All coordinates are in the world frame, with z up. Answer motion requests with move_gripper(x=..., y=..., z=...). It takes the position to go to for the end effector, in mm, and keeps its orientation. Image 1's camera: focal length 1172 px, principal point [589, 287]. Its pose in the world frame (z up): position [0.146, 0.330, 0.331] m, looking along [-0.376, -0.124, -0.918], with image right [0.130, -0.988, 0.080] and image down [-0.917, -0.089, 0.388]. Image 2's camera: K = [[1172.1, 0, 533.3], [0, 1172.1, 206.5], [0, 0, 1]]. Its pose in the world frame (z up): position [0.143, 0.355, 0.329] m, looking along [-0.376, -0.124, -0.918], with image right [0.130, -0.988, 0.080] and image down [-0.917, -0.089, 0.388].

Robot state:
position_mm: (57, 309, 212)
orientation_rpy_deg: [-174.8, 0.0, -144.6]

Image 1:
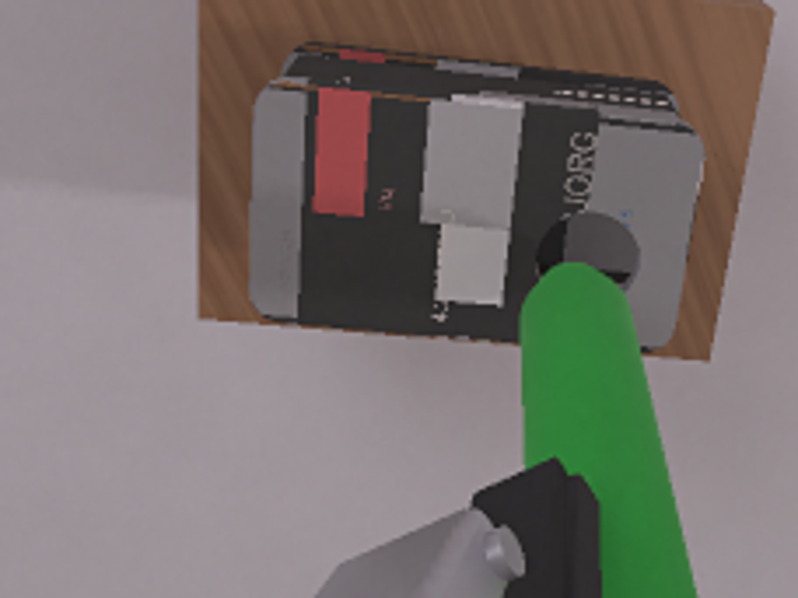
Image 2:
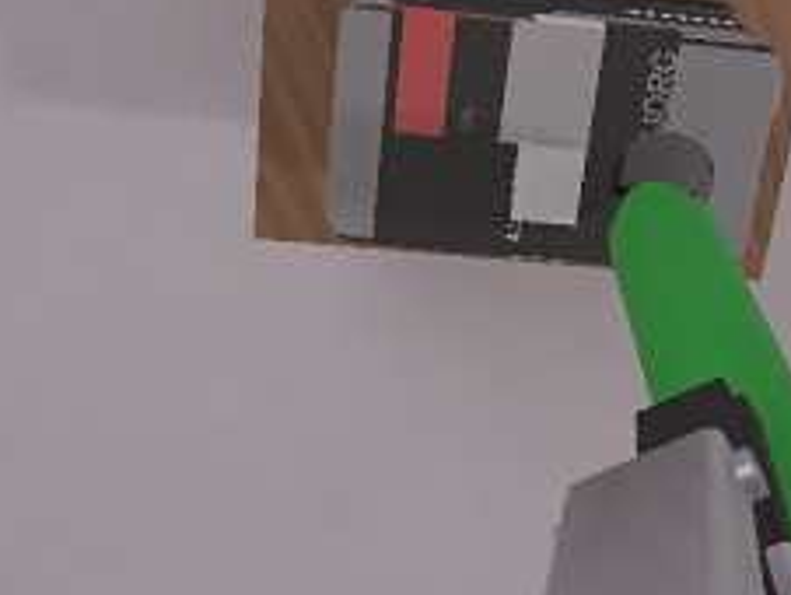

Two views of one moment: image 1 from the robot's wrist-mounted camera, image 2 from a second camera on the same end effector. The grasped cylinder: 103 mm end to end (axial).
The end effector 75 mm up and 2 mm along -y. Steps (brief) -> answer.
Now at (57, 309, 212)
Move by (0, -2, 75)
x: 57 + 0 = 57
y: 309 - 2 = 307
z: 212 + 75 = 287
Answer: move_gripper(x=57, y=307, z=287)
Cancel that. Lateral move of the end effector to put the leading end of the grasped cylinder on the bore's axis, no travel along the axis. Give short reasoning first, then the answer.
Now at (57, 309, 212)
Move by (2, -4, 0)
x: 57 + 2 = 59
y: 309 - 4 = 305
z: 212 + 0 = 212
Answer: move_gripper(x=59, y=305, z=212)
